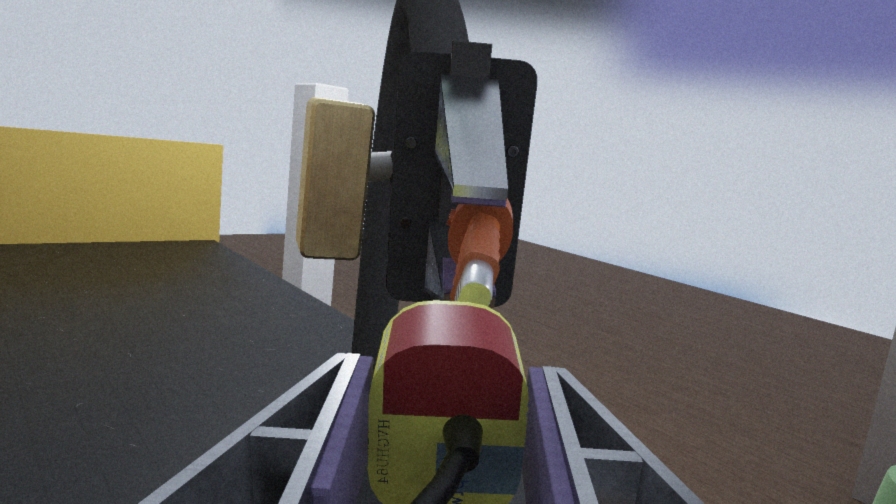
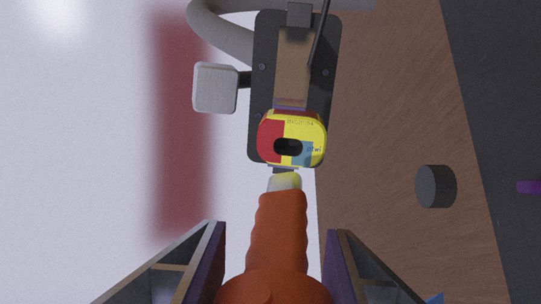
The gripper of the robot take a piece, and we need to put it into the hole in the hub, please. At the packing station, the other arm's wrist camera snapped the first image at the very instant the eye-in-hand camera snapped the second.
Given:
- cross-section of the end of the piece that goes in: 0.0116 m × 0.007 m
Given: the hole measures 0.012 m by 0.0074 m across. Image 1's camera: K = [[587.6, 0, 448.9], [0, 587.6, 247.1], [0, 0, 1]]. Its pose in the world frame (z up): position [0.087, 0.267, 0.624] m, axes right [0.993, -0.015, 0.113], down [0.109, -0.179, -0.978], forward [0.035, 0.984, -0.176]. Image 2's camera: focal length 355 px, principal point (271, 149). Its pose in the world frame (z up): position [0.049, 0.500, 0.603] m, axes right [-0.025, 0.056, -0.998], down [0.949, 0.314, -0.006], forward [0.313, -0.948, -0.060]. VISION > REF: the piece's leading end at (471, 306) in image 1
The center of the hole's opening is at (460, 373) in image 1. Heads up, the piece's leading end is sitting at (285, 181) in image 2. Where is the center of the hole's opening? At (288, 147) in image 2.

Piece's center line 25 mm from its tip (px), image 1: (476, 267)
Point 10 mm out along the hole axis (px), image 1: (459, 346)
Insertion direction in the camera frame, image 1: [0.00, 0.30, -0.95]
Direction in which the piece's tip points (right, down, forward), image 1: [-0.08, 0.30, -0.95]
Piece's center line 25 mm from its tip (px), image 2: (280, 223)
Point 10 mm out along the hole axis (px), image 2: (287, 154)
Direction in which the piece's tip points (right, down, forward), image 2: [0.09, -0.39, 0.92]
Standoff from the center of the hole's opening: 29.3 mm
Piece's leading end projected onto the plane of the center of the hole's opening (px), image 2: (287, 153)
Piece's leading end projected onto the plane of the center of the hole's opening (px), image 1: (478, 375)
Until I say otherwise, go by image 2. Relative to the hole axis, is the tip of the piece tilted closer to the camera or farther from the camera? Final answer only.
Closer
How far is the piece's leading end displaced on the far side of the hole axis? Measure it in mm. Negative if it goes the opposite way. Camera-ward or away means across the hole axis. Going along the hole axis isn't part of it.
3.0
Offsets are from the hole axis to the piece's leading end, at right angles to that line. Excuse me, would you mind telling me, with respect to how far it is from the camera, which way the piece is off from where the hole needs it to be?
Too far from the camera
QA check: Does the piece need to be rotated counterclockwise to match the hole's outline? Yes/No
No
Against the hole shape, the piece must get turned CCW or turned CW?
CW
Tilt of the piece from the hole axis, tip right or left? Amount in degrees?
0 deg
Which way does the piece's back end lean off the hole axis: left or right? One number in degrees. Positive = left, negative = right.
0
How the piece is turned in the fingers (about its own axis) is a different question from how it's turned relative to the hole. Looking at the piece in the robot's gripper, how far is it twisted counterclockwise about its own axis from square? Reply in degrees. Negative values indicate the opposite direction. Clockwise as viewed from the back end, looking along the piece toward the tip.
14
